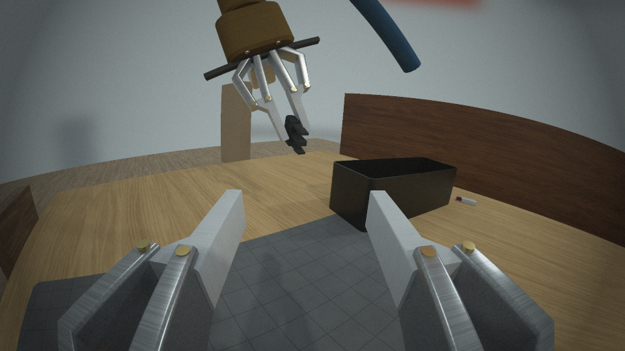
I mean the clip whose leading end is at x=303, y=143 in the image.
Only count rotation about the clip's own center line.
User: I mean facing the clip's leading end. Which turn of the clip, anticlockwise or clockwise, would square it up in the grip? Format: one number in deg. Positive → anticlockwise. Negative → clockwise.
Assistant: 24.1

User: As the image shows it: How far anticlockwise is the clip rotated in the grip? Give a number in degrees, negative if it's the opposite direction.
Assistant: -24.1

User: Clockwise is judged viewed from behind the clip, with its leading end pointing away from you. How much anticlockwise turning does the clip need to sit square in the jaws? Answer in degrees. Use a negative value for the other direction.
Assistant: -24.1
